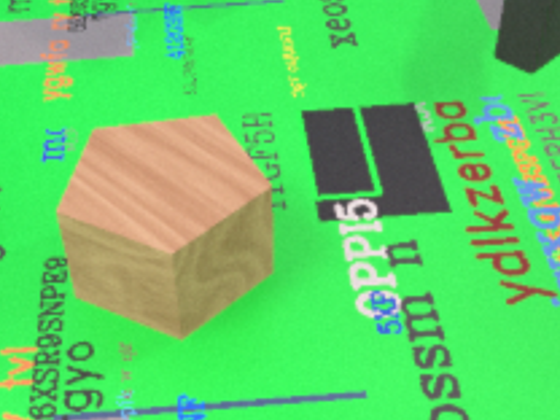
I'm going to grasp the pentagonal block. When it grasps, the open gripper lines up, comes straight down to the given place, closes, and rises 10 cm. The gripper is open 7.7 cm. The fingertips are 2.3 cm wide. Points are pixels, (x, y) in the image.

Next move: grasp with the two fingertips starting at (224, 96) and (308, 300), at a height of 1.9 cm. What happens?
It's held firmly, and lifts cleanly.
